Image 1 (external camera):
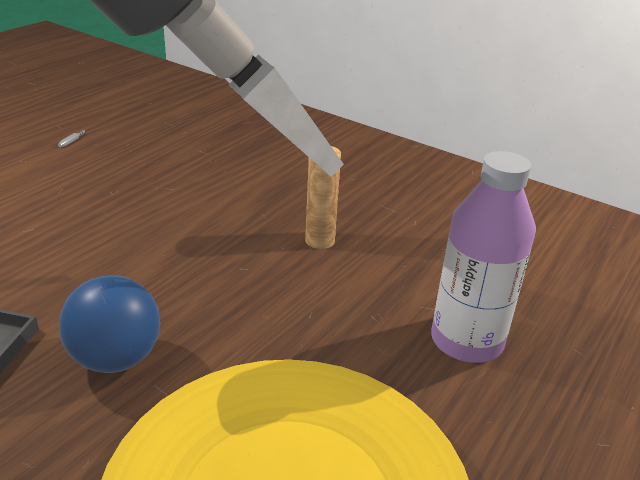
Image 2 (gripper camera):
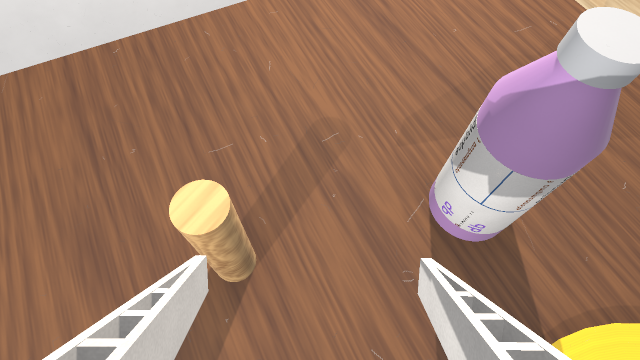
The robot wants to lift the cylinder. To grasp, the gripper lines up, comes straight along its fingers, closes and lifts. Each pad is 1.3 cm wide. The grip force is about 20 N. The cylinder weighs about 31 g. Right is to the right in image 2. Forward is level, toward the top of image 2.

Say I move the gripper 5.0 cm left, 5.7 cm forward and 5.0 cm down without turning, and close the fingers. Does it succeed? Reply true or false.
true
